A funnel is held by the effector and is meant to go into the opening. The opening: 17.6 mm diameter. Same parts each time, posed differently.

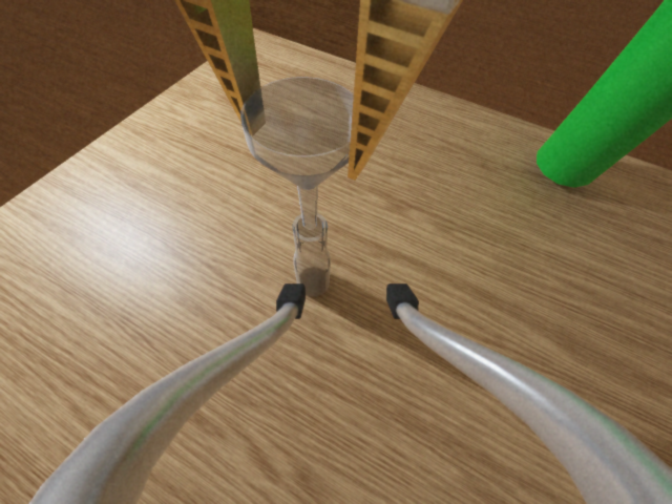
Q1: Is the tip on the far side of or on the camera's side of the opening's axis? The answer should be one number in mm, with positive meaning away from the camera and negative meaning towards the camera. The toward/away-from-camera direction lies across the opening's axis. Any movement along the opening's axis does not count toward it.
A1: 0.0

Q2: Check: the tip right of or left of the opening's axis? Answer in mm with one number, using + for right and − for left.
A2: 0.0

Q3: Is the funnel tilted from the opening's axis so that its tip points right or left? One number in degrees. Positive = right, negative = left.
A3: 0

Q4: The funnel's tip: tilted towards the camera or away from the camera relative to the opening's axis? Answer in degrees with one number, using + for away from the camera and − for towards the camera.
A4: 0

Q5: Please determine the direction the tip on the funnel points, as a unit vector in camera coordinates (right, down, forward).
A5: [-0.05, 0.48, 0.87]

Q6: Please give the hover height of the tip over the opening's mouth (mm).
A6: 2.5 mm

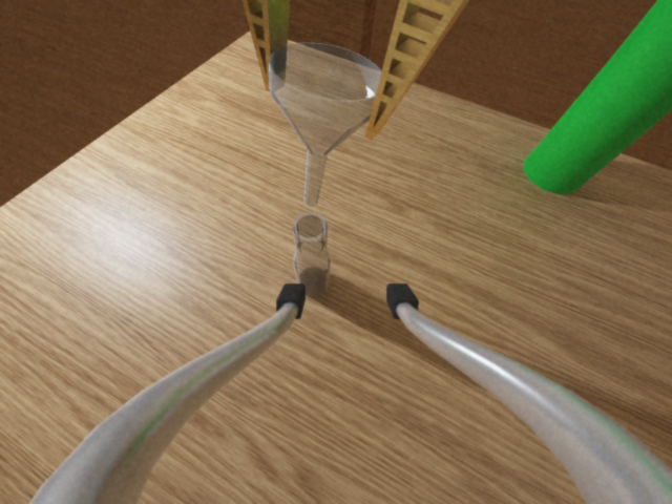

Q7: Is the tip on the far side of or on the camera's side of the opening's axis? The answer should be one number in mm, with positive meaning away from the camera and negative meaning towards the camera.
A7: 12.4

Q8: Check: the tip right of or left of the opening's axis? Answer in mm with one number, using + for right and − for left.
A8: 1.4

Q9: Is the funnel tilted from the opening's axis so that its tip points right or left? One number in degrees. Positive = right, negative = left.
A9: -8

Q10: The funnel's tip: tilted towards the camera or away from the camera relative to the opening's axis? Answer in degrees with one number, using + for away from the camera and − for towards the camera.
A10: -5

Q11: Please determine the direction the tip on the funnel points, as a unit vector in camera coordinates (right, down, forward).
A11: [-0.17, 0.56, 0.81]

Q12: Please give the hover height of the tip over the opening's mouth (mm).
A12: 9.4 mm

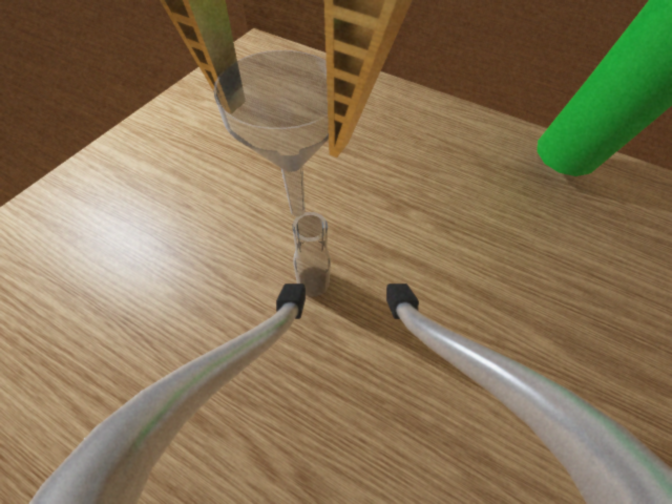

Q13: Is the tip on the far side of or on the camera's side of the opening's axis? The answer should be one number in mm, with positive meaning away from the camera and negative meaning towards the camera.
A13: 4.7

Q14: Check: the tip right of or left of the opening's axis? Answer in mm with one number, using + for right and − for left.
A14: -6.8

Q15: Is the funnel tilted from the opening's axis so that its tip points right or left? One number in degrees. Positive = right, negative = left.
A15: 1

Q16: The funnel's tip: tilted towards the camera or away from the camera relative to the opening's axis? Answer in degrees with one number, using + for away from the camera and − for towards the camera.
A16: 0

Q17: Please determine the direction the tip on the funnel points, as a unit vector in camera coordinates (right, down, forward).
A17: [-0.03, 0.48, 0.88]

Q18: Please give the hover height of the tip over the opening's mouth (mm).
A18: 11.0 mm

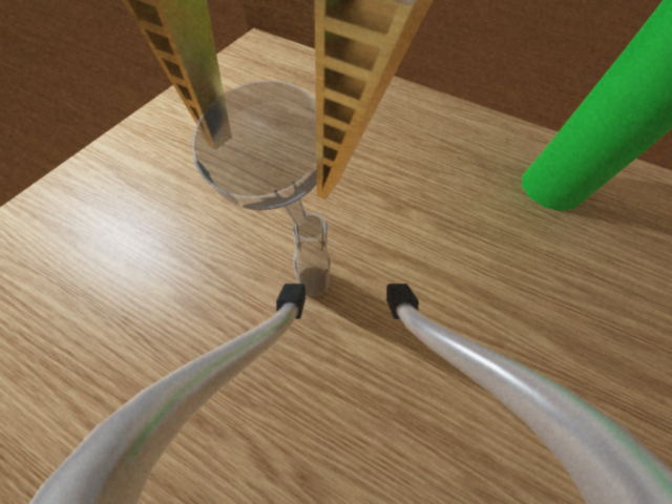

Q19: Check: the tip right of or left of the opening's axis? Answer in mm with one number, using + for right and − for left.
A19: -5.9

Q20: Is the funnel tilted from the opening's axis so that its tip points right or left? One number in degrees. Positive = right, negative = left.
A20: 8

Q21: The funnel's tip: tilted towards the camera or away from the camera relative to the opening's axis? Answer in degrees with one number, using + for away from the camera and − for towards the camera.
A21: 12

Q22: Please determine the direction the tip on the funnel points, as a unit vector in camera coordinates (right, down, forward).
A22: [0.07, 0.27, 0.96]

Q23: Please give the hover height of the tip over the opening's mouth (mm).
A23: 8.3 mm
